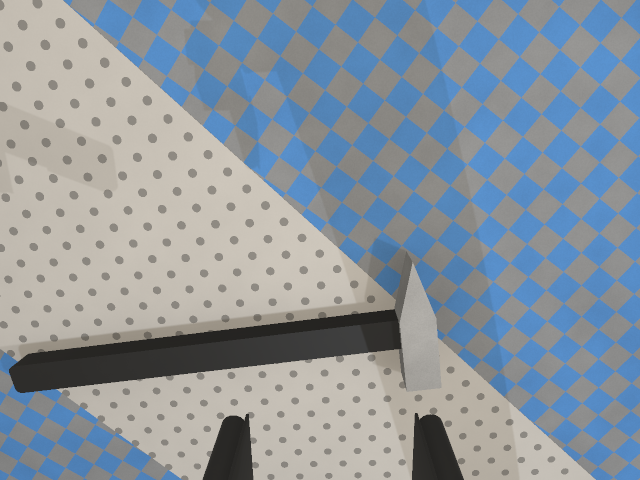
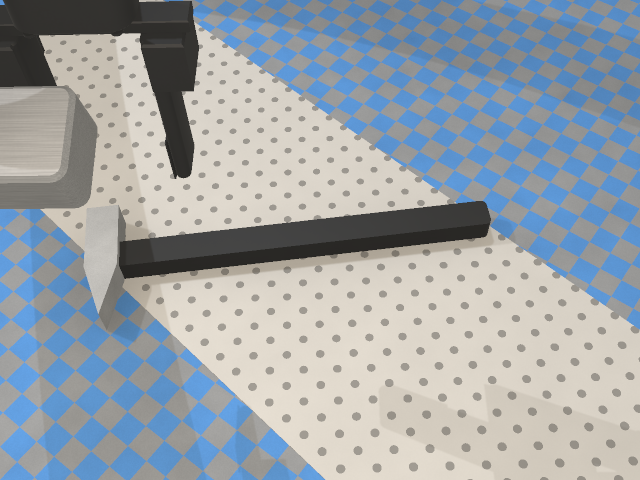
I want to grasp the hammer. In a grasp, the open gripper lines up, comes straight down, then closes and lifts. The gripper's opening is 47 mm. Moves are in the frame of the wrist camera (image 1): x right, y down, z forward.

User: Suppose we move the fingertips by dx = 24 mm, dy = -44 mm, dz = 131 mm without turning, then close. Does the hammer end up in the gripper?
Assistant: No.

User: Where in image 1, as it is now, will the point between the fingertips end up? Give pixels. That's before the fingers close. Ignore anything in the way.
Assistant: (367, 267)

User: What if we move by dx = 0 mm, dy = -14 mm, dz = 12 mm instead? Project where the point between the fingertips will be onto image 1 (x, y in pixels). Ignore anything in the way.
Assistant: (330, 385)

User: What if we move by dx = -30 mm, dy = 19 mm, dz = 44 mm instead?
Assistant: (251, 443)

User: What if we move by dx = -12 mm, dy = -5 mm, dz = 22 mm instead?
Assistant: (295, 401)
